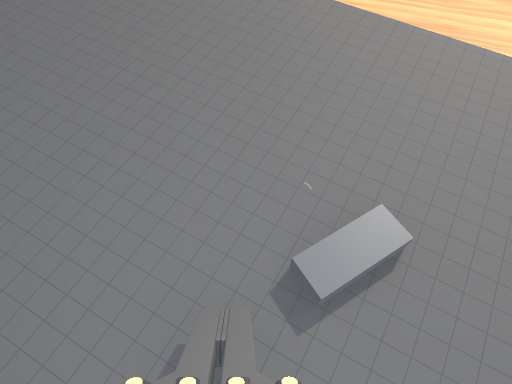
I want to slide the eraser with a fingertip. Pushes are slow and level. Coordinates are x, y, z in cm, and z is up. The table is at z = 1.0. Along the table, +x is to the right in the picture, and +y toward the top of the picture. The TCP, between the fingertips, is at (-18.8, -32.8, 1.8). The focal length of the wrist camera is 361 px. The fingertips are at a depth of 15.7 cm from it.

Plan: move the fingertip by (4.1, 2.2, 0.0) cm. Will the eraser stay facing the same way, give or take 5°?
Yes

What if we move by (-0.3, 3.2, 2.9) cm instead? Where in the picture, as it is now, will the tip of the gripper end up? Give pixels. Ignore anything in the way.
(217, 225)

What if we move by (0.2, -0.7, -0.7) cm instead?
(230, 340)

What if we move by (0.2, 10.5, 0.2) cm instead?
(236, 133)
